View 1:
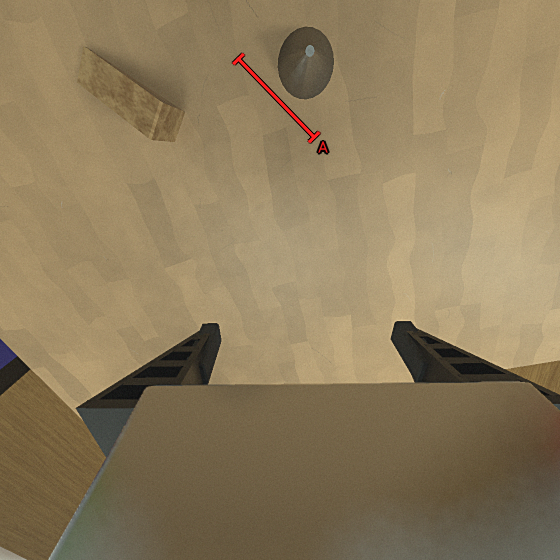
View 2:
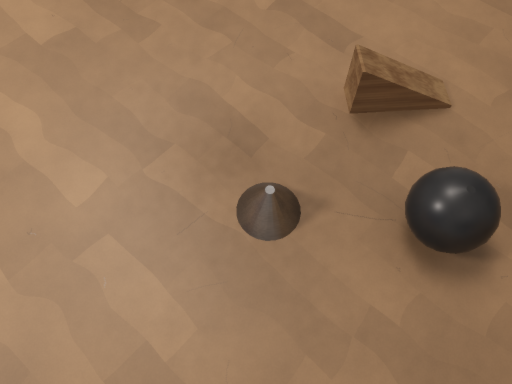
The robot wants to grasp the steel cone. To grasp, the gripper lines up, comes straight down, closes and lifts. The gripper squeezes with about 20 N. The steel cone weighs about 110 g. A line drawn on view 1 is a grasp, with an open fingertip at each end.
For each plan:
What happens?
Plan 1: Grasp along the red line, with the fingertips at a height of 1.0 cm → The fingers miss it, and close on air.
